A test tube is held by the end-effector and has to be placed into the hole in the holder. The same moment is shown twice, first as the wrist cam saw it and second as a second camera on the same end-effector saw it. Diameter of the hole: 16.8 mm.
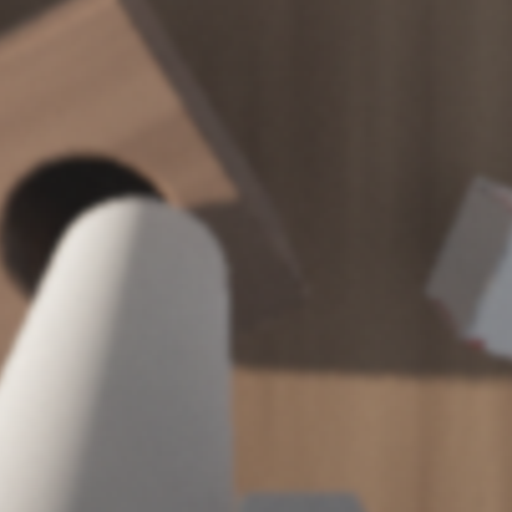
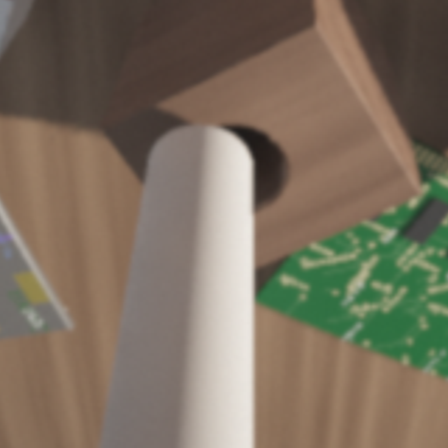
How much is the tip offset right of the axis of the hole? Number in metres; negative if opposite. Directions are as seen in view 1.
0.0049
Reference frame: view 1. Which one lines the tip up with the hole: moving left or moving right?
Left
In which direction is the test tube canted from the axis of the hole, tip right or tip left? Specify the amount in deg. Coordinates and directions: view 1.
Right, 2°
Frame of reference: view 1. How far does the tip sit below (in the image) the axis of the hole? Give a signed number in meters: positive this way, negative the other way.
0.0032
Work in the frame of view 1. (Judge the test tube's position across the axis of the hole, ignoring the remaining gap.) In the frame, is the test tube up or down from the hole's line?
It's down from the line in the frame.
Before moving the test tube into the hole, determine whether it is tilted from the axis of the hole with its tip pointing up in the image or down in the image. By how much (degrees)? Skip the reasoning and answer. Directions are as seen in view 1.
Down, 1°
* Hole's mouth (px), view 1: (89, 237)
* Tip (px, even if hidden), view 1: (141, 276)
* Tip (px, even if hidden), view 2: (200, 164)
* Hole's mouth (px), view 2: (232, 170)
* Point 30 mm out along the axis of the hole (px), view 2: (220, 295)
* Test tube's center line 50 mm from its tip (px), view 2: (178, 414)
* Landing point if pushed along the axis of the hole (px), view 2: (201, 153)
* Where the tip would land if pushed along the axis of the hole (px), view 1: (141, 268)
